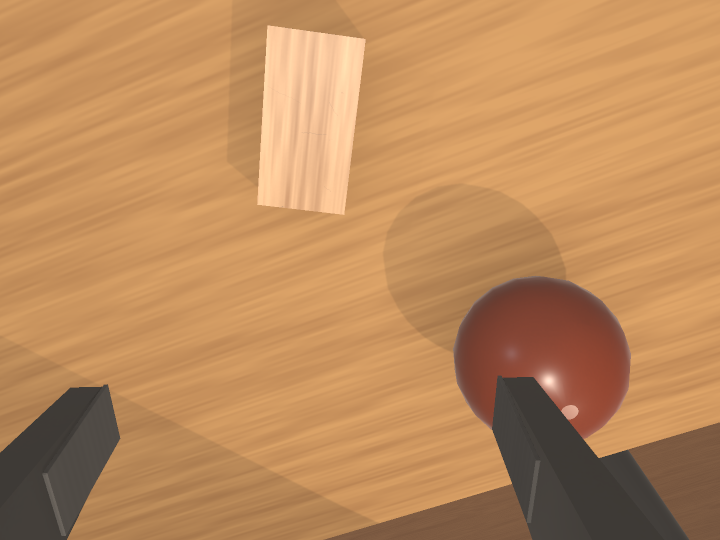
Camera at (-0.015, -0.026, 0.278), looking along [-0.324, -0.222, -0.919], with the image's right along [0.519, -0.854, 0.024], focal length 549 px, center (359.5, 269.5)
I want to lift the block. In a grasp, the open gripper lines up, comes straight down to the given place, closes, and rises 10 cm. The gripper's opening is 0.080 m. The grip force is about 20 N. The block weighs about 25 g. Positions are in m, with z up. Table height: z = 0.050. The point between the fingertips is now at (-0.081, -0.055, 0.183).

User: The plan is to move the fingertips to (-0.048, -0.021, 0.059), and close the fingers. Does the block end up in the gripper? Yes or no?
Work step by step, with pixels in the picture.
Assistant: Open fingertips: (187, 108) and (395, 105)
Their height above the table: 0.009 m
Way in: clear.
The fingers overlap it by 0.009 m from their tips.
Width at the pads: 0.034 m
Once gripped, the pads press on it head-on.
Weight: about 25 g
Center of mass: (309, 122), 0.006 m horizontally from the middle of where it's gripped
The pads can hold that.
Answer: Yes

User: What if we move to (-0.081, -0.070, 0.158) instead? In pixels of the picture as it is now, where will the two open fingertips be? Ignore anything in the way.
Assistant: (206, 374) and (515, 367)

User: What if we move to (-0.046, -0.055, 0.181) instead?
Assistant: (187, 274) and (599, 266)

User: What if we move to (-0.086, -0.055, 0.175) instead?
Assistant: (121, 402) and (474, 394)

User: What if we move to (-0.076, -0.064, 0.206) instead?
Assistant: (122, 495) and (588, 483)
